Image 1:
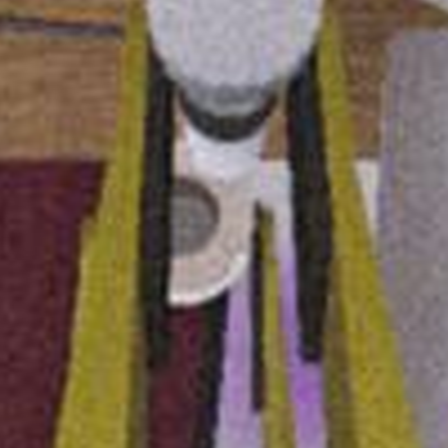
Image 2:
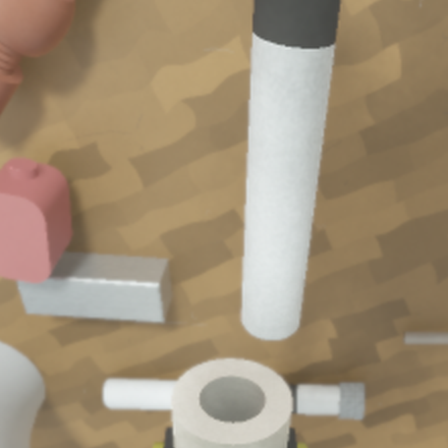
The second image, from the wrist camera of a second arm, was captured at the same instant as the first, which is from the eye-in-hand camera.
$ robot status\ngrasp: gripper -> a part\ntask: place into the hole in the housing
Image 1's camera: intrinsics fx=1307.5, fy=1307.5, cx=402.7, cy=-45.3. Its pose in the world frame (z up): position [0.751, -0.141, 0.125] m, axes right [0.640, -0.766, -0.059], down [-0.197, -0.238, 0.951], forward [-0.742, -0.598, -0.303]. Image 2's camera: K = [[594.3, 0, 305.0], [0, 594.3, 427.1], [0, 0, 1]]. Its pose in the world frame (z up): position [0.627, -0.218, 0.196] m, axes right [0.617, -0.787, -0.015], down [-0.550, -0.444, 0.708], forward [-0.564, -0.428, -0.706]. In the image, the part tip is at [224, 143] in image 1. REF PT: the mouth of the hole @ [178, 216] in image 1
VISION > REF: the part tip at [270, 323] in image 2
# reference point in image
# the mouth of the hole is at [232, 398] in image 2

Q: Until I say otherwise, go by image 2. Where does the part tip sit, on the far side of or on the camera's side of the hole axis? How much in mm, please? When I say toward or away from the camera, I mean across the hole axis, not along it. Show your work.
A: Tip at [270, 323], hole at [232, 398]
Gap along the axis ≈ 12.0 mm
Pushed straight in, it lands at [266, 365]
Its miss has a component of 35.7 px away from the camera
Scale that way ≈ 3.07 px/mm
Offset = 35.7 / 3.07 = 11.6 mm
Answer: 11.6 mm to the far side
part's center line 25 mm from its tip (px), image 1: [225, 124]
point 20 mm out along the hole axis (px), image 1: [175, 208]
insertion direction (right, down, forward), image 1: [-0.14, 0.25, 0.96]
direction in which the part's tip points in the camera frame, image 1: [-0.14, 0.25, 0.96]
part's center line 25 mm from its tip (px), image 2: [279, 215]
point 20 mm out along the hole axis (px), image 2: [234, 325]
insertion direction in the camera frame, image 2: [-0.11, 0.67, 0.73]
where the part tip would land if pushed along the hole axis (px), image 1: [223, 151]

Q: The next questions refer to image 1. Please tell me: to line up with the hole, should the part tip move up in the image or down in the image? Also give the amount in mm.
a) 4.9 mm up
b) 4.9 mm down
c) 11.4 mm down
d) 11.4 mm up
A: c

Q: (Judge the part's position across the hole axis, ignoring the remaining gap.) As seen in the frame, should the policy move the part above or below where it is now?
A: Below
